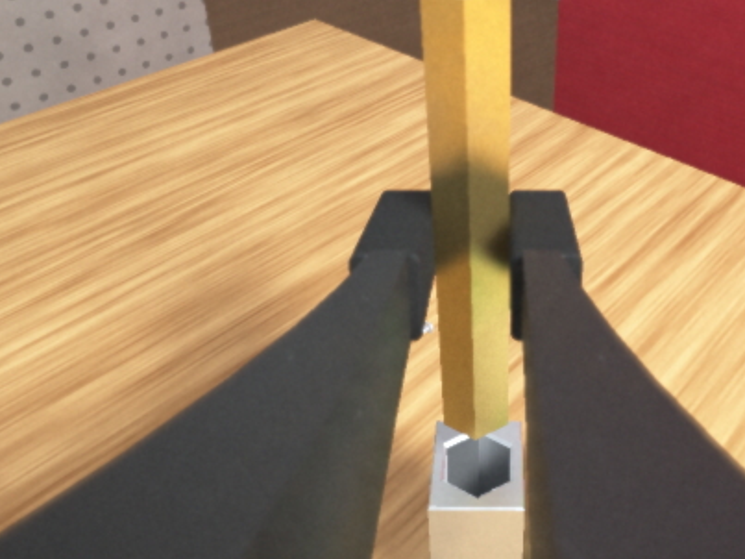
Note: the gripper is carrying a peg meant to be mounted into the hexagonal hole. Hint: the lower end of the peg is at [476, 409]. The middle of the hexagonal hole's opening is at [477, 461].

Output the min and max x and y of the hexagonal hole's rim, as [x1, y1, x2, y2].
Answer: [444, 432, 510, 493]

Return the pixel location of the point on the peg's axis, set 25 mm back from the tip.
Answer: [474, 320]

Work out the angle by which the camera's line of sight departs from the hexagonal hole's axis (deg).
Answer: 37

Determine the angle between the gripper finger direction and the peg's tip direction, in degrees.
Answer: 74

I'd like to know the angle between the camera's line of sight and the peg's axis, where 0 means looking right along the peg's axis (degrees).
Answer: 41

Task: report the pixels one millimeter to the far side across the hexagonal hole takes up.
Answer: 4.0

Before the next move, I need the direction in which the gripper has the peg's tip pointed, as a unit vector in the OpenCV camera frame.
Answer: [0.00, 0.87, 0.49]

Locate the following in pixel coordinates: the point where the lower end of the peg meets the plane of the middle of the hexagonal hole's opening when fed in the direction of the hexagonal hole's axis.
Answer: [476, 448]

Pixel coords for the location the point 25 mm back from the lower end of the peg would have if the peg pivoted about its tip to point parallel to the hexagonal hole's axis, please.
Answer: [476, 320]

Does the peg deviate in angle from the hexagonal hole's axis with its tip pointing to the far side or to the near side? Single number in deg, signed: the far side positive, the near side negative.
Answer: 0

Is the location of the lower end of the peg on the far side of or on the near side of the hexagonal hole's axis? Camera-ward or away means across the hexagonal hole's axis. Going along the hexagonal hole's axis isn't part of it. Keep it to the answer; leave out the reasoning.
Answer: far side

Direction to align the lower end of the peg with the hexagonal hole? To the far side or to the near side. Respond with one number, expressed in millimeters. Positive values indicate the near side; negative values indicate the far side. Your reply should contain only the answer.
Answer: 3.2

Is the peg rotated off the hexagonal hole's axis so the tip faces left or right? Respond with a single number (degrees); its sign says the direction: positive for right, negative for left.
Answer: 1

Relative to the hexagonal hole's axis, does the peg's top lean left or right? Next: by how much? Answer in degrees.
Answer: 1 deg left
